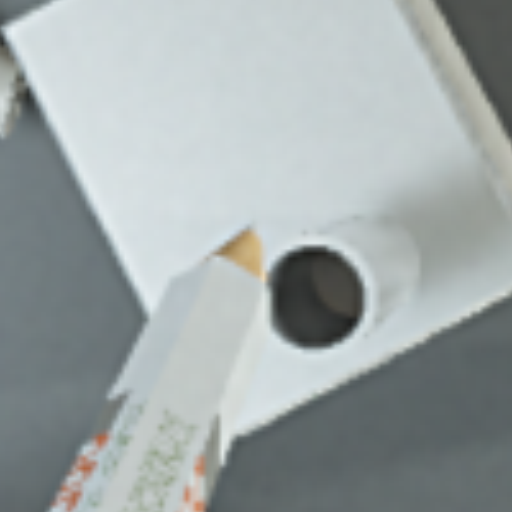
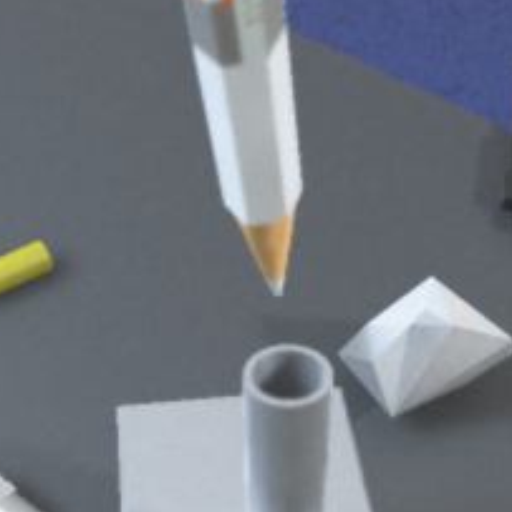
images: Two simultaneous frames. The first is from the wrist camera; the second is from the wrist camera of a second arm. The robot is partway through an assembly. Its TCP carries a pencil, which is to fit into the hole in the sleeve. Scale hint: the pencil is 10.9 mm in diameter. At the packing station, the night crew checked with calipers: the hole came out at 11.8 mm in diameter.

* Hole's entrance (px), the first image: x=313, y=297
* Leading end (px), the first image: x=255, y=226
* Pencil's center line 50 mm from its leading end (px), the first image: x=167, y=425
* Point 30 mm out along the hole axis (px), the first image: x=270, y=323
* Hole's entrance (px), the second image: x=288, y=374
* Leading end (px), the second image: x=277, y=293
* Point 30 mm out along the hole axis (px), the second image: x=292, y=215
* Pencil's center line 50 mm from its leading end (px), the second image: x=240, y=45
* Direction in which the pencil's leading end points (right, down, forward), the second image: [0.13, 0.46, 0.88]
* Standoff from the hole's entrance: 8.7 mm
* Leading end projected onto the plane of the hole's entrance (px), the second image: x=277, y=335
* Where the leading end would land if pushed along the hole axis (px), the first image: x=268, y=222
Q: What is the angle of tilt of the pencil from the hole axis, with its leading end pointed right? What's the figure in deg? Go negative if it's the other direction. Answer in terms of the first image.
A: 0
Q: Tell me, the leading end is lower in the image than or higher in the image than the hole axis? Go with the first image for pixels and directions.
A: Higher
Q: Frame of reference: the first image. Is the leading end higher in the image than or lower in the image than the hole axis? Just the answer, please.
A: Higher
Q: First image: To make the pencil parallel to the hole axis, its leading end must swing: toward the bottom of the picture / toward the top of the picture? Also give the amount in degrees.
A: Down, 17°
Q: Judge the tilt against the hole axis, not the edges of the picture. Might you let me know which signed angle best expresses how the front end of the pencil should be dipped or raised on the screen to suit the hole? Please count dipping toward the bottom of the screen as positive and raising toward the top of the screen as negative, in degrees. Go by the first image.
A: +17°
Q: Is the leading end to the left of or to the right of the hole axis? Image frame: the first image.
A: Left
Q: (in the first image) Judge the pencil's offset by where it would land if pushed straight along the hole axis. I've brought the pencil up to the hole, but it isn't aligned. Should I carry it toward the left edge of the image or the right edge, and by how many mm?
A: The right edge, 5.0 mm
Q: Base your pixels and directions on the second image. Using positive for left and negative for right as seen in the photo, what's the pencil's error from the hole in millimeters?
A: +1.9 mm
